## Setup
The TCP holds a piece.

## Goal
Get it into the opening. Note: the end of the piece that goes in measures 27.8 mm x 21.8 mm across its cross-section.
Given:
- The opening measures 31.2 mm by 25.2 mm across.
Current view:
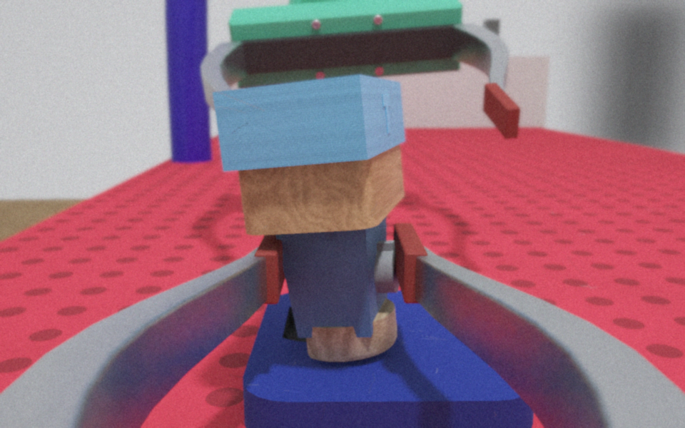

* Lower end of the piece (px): (347, 341)
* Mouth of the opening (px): (317, 321)
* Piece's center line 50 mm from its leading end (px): (328, 162)
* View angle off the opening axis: 67.8°
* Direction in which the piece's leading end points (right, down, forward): [0.10, 0.98, 0.16]
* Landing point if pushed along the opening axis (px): (347, 345)
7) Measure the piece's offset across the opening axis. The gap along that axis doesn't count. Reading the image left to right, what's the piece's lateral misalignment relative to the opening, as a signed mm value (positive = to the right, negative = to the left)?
+9 mm
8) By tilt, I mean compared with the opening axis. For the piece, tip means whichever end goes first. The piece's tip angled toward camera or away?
toward
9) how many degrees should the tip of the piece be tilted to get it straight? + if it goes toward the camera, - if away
-2.8°
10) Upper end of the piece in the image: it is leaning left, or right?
left
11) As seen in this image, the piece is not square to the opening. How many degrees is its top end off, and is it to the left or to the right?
5.6 degrees, to the left
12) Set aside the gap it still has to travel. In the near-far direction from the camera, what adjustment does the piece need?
Move it farther from the camera.
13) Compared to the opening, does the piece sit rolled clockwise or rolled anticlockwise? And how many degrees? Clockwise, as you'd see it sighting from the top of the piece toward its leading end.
Clockwise, 13.8°
